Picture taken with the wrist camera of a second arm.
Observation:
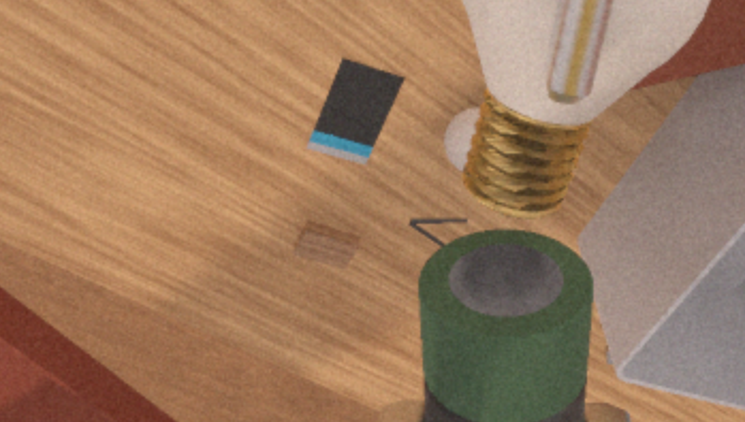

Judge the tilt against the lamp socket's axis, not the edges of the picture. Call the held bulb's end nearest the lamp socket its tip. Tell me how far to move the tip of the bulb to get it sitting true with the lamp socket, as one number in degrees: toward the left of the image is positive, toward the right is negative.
-15°
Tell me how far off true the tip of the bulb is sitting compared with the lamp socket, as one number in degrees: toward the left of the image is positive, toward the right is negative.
15°
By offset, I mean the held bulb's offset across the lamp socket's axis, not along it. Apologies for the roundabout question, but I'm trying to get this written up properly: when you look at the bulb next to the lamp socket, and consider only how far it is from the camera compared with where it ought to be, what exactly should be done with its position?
Move it closer to the camera
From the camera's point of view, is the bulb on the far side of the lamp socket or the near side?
The far side
